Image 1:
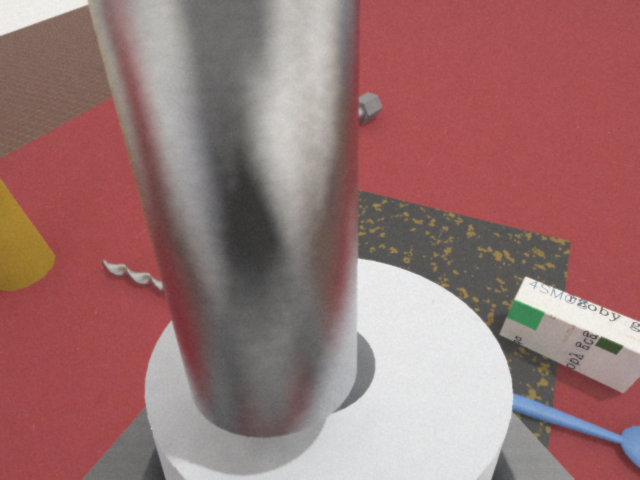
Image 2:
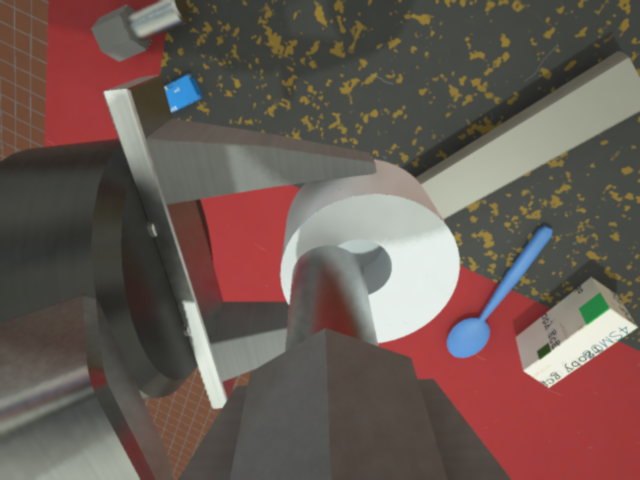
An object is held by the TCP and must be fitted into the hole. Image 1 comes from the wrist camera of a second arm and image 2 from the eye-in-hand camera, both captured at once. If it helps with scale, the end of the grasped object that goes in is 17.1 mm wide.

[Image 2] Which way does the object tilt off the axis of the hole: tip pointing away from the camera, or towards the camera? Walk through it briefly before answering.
If it were straight, the object would be seen about 34° from end-on
It's seen about 32° from end-on
Its tail end leans 34 - 32 = 2° towards the camera, so its tip points away from the camera
So: Away

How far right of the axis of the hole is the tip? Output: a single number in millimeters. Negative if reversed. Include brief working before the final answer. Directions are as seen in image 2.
Tip at x=327, y=273, hole at x=358, y=269
Gap along the axis ≈ 5.3 mm
Pushed straight in, it lands at x=327, y=262
Its miss has a component of 29.9 px left
Scale that way ≈ 3.93 px/mm
Offset = 29.9 / 3.93 = 7.6 mm
So: -7.6

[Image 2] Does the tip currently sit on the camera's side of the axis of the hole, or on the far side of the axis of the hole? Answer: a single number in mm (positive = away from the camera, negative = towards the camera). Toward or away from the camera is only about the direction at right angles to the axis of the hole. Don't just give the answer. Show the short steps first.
Image 2: tip at x=327, y=273, hole at x=358, y=269
Image 1: tip at x=275, y=374, hole at x=307, y=359
Let g be the gap along the axis, d the offset away from image 2's camera, and s the offset to the right in image 2
s ≈ -7.6 mm
In image 2 it looks -0.1 mm out along the axis: 0.55 g + 0.83 d + 0.05 s = -0.1
In image 1 it looks -1.5 mm out along the axis: 0.71 g - 0.02 d + 0.7 s = -1.5
Solving: g = 5.3 mm, d = -3.2 mm
So: -3.2
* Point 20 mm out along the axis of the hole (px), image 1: x=304, y=218
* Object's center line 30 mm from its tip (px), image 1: x=239, y=70
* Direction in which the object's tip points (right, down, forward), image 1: [0.04, 0.88, 0.47]
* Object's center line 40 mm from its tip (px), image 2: x=335, y=409
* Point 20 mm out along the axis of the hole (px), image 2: x=366, y=320
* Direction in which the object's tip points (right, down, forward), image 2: [-0.01, -0.45, 0.89]
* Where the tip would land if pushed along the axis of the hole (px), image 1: x=278, y=409
